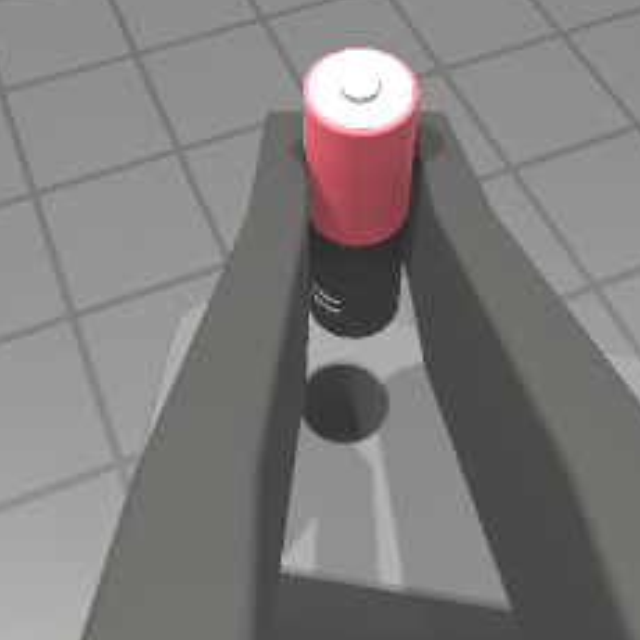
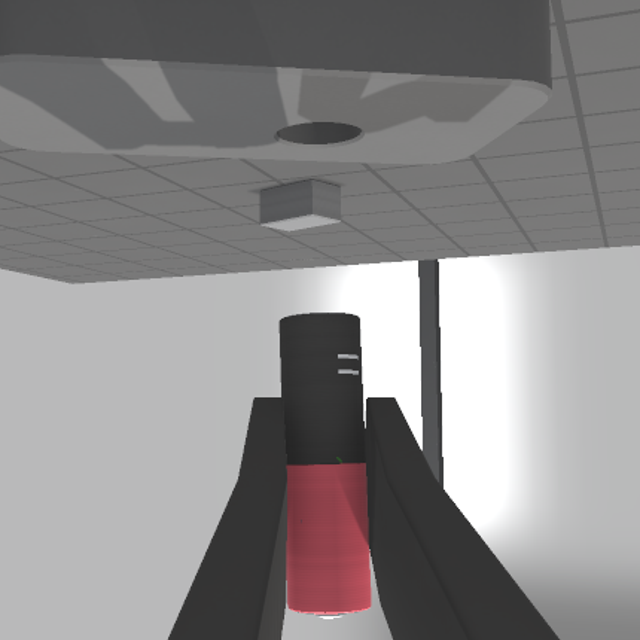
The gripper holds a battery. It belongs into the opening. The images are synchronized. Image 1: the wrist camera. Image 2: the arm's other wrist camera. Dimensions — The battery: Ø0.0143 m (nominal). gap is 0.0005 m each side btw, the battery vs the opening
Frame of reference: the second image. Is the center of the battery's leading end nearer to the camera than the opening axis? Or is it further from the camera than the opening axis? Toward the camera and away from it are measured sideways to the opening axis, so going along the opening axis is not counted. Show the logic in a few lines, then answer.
The second image: leading end at (319, 317), opening at (319, 135)
The first image: leading end at (352, 298), opening at (343, 400)
Let g be the gap along the axis, d the offset away from the second image's camera, and s the offset to the right in the second image
s ≈ -0.4 mm
In the second image it looks 31.4 mm out along the axis: 0.96 g + 0.28 d = 31.4
In the first image it looks 15.3 mm out along the axis: 0.48 g + 0.86 d - 0.14 s = 15.3
Solving: g = 32.9 mm, d = -0.6 mm
=> Nearer

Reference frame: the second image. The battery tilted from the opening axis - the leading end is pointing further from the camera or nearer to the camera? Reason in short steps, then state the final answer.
Leading end at (319, 317)
50 mm back along its center line: (329, 608)
If it were straight, that would be at (323, 605)
The difference has a component of 2.9 px nearer to the camera
At about 1.23 px/mm, that's 2.9 / 1.23 = 2.4 mm
Its tail end leans asin(2.4 / 50) = 3° that way, so its leading end points further from the camera
=> Further

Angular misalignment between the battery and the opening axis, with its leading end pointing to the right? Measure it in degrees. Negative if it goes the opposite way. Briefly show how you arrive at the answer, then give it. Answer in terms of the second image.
Leading end at (319, 317)
50 mm back along its center line: (329, 608)
If it were straight, that would be at (323, 605)
The difference has a component of 6.1 px to the right
At about 5.84 px/mm, that's 6.1 / 5.84 = 1.0 mm
Its tail end leans asin(1.0 / 50) = 1° that way, so its leading end points to the left
=> -1
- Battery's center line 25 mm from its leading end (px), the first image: (356, 205)
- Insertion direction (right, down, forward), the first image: [0.01, 0.72, 0.70]
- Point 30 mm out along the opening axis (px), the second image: (321, 301)
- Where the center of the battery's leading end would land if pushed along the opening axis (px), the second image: (316, 134)
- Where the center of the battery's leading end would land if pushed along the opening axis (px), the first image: (346, 404)

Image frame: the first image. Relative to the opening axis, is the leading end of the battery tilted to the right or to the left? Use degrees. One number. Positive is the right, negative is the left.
1
